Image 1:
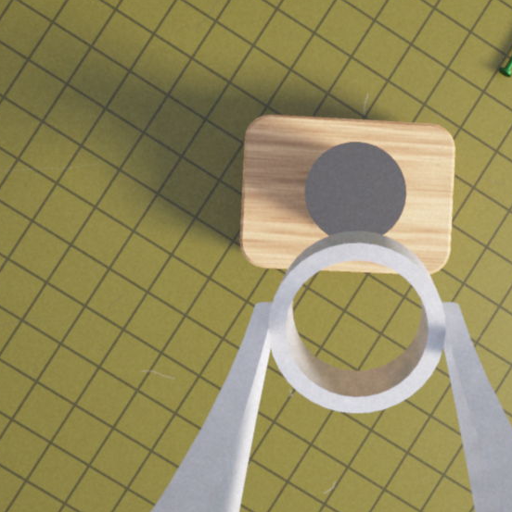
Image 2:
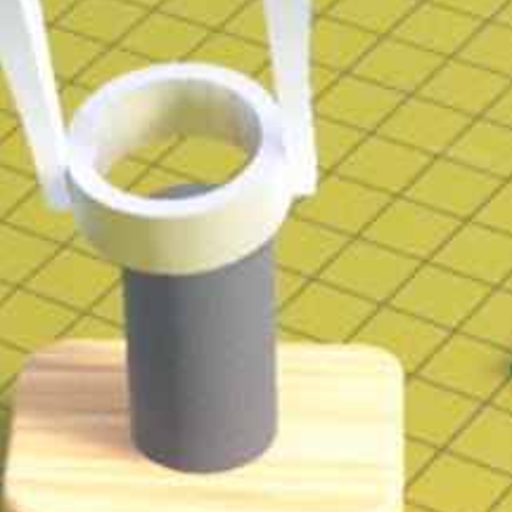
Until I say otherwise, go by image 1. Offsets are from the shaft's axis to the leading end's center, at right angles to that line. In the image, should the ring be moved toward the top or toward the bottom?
Top
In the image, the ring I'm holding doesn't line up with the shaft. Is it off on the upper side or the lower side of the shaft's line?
lower
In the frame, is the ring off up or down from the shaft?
down
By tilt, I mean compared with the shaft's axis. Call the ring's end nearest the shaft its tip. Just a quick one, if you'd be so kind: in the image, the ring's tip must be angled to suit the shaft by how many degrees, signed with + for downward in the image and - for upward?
+9°
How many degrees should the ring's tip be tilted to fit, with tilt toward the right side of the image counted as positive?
-3°
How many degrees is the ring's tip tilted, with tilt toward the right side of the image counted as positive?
3°
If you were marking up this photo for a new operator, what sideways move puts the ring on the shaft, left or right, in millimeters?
Right, 0.9 mm
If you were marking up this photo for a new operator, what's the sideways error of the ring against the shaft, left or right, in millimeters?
Left, 0.9 mm
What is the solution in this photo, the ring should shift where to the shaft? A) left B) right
B
